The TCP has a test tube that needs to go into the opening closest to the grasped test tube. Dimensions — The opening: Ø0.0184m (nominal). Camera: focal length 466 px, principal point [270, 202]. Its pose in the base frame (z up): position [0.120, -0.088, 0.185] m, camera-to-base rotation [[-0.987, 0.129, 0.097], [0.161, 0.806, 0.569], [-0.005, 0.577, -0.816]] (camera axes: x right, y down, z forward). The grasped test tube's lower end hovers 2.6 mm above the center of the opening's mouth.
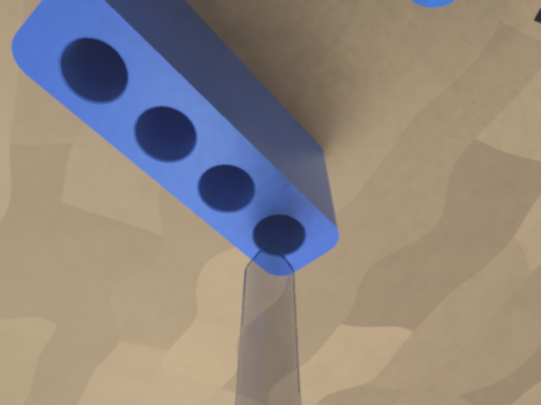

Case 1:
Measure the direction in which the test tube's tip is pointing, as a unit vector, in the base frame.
[0.00, 0.00, -1.00]
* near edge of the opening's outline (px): [279, 215]
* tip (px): [269, 245]
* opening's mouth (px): [279, 236]
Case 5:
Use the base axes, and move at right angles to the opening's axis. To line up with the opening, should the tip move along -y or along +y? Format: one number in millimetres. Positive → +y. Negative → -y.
-1.3
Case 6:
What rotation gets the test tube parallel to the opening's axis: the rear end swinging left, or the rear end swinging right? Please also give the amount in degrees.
0°
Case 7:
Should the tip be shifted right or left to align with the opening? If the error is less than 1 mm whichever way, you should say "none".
right
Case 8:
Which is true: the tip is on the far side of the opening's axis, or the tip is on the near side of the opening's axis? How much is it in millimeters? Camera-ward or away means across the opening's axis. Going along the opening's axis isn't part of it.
far side, 1.8 mm
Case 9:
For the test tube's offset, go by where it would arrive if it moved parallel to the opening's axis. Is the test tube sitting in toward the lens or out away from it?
out
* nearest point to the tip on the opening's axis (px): [279, 241]
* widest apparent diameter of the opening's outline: 52 px
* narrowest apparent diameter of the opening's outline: 40 px
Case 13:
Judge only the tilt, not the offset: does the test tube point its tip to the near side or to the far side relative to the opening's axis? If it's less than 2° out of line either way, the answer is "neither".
neither
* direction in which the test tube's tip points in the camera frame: [0.00, -0.58, 0.82]
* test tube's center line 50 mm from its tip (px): [268, 369]
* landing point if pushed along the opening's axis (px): [269, 240]
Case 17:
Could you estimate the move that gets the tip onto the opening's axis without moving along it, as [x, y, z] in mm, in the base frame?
[-3.6, -1.3, 0.0]
